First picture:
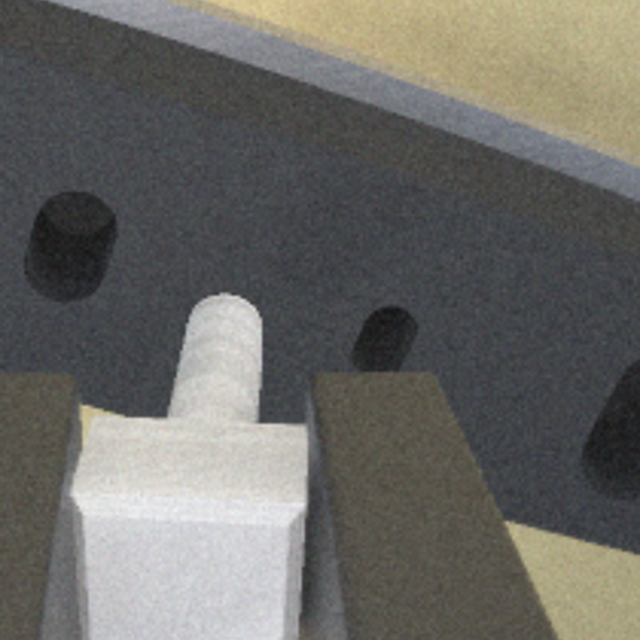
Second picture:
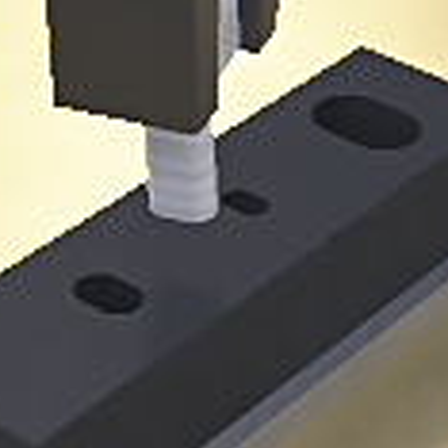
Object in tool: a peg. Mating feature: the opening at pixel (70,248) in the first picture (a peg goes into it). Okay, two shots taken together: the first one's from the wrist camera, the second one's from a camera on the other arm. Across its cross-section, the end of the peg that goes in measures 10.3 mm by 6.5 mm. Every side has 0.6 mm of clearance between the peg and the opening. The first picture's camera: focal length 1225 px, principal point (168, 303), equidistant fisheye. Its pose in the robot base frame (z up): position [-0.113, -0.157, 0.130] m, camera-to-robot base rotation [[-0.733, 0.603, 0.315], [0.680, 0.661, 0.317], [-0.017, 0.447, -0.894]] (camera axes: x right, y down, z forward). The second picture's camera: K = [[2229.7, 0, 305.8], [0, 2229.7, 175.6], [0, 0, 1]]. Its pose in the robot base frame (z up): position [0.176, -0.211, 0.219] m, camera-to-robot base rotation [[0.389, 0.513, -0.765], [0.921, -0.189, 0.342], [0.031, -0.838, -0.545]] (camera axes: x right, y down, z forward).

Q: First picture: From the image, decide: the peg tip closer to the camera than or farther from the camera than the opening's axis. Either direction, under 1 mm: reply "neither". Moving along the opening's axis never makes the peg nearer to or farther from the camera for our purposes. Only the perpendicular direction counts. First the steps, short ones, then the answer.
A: The first picture: tip at (225, 347), opening at (70, 248)
The second picture: tip at (183, 205), opening at (108, 293)
Let g be the gap along the axis, d the offset away from the first picture's camera, and s the offset to the right in the first picture
s ≈ 14.6 mm
In the first picture it looks 5.6 mm out along the axis: 0.42 g + 0.9 d - 0.14 s = 5.6
In the second picture it looks 12.6 mm out along the axis: 0.81 g - 0.29 d + 0.51 s = 12.6
Solving: g = 8.1 mm, d = 4.7 mm
=> Farther

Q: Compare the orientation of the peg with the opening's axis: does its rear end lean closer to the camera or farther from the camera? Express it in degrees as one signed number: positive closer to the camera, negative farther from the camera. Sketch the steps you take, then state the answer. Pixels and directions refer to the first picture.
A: Tip at (225, 347)
30 mm back along its center line: (193, 551)
If it were straight, that would be at (235, 562)
The difference has a component of 6.3 px closer to the camera
At about 11.7 px/mm, that's 6.3 / 11.7 = 0.5 mm
Its rear end leans asin(0.5 / 30) = 1° that way, so its tip points farther from the camera
=> 1

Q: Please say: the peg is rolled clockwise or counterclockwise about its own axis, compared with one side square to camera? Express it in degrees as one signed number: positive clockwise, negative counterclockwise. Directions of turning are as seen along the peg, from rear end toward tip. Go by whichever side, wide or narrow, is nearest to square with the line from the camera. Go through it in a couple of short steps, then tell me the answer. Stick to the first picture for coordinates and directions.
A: Across its tip, its midline runs from (188, 346) to (262, 349)
Square to the camera, that would run from (188, 342) to (261, 353)
So it's rolled about 7° counterclockwise
=> -7

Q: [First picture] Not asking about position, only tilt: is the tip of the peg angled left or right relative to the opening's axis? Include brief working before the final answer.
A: Tip at (225, 347)
30 mm back along its center line: (193, 551)
If it were straight, that would be at (235, 562)
The difference has a component of 42.8 px left
At about 14.93 px/mm, that's 42.8 / 14.93 = 2.9 mm
Its rear end leans asin(2.9 / 30) = 6° that way, so its tip points right
=> Right

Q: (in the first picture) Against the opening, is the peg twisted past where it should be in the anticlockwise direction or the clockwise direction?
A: anticlockwise

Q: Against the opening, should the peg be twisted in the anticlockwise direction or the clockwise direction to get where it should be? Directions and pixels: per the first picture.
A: clockwise

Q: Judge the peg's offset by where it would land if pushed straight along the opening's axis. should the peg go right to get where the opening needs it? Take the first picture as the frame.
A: no

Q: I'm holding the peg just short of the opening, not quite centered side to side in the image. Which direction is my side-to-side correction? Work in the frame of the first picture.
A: Leftward.
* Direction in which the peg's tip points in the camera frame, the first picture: [0.11, -0.42, 0.90]
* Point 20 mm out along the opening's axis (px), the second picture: (106, 178)
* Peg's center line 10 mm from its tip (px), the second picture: (179, 151)
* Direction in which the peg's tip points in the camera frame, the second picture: [0.03, 0.79, 0.61]
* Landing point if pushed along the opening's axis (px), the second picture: (183, 250)
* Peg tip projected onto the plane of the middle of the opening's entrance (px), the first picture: (222, 306)

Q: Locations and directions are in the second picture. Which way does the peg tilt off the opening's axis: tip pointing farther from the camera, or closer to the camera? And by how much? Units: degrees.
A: Farther, 4°

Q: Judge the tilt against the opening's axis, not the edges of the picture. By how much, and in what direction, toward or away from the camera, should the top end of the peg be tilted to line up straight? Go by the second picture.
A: 4° away from the camera
